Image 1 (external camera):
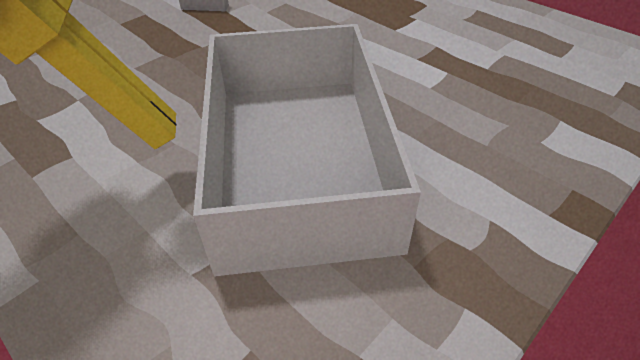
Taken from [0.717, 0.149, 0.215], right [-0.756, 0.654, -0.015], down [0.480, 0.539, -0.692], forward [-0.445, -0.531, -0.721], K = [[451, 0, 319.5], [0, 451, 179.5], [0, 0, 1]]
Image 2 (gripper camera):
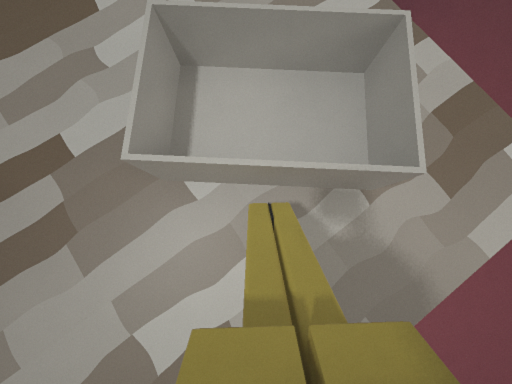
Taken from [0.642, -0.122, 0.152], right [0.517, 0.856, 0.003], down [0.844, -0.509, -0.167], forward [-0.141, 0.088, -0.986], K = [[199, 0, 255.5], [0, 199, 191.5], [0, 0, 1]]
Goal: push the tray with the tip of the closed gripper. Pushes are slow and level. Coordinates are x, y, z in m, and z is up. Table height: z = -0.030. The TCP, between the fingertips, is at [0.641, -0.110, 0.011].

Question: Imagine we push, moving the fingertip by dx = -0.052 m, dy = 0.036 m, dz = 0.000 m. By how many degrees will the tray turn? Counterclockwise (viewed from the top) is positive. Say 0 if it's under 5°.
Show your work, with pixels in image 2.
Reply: The push goes from [269, 214] to [273, 131].
In image 2, it goes mostly up.
The center of mass is at [271, 111]. Projected to the push's height, it's at [273, 97].
The push's line passes through the center of mass.
Pushing up, through the center of mass, slides it with almost no turn.
Answer: 0

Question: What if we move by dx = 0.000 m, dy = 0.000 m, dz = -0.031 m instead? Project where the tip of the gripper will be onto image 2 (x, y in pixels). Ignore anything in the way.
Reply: [266, 216]

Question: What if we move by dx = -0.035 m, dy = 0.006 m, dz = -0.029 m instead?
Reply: [251, 178]
